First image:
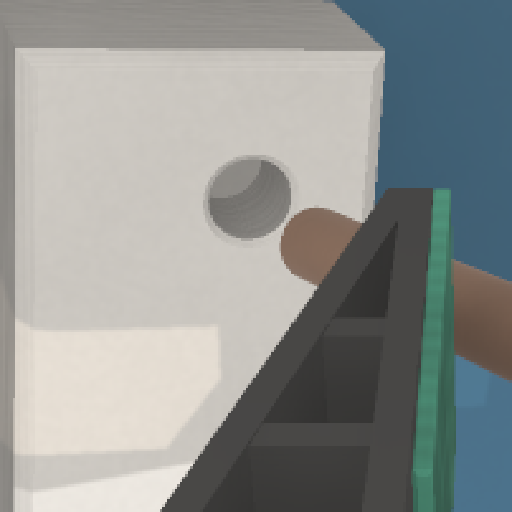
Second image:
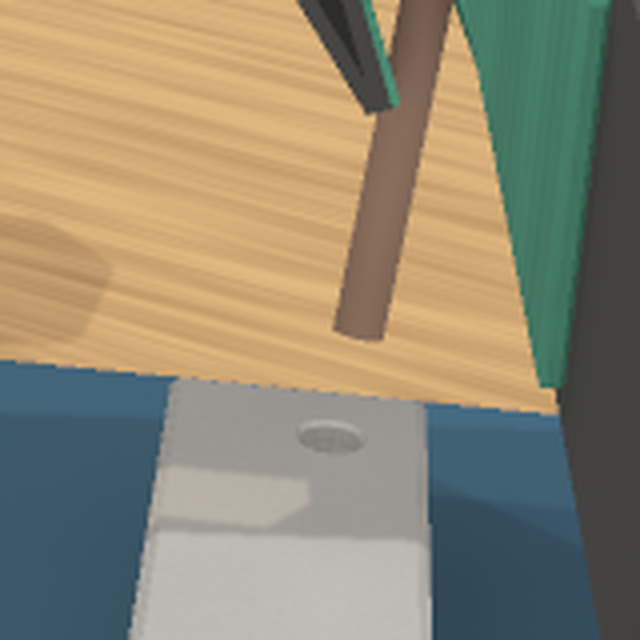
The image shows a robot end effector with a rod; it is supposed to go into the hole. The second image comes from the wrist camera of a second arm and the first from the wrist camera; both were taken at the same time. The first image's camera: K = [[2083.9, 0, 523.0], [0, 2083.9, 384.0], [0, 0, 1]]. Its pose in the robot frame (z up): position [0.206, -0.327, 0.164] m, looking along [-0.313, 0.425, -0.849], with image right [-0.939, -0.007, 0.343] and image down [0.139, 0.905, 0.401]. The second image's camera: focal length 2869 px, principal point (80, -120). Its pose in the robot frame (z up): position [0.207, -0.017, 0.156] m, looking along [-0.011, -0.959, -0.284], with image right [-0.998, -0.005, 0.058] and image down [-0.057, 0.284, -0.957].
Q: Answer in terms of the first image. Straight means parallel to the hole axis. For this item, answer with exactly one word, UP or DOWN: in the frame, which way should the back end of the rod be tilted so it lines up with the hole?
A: DOWN
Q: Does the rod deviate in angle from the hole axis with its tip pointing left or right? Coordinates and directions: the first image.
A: Left
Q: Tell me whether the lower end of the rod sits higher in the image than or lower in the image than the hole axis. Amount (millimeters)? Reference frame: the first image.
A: Higher, 0.5 mm
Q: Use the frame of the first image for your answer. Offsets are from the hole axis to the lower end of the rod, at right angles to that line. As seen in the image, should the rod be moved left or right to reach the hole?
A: Left
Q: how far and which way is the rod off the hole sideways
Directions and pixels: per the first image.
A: 1.8 mm right
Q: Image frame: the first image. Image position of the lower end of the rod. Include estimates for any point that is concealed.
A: (315, 244)
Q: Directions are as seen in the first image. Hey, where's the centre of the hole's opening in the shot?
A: (252, 201)
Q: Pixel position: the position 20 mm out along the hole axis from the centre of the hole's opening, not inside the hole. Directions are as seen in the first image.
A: (324, 303)
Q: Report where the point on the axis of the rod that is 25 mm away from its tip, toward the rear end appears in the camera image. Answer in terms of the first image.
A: (475, 315)
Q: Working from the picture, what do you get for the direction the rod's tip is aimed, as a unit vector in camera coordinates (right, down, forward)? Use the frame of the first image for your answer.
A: [-0.46, -0.22, 0.86]
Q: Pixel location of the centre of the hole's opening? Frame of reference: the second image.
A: (330, 436)
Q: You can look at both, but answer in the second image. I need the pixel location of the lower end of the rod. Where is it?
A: (358, 333)
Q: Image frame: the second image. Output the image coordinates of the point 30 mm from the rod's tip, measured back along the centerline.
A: (419, 38)
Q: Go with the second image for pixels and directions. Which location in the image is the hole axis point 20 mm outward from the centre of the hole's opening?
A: (347, 251)
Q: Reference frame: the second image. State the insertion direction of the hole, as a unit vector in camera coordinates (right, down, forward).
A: [-0.06, 0.96, 0.28]
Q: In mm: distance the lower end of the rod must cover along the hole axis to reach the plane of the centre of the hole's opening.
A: 11.1 mm
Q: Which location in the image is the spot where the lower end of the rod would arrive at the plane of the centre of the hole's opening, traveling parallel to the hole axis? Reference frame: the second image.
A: (348, 435)
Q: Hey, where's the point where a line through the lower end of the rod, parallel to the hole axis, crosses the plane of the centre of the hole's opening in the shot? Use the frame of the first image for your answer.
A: (276, 191)
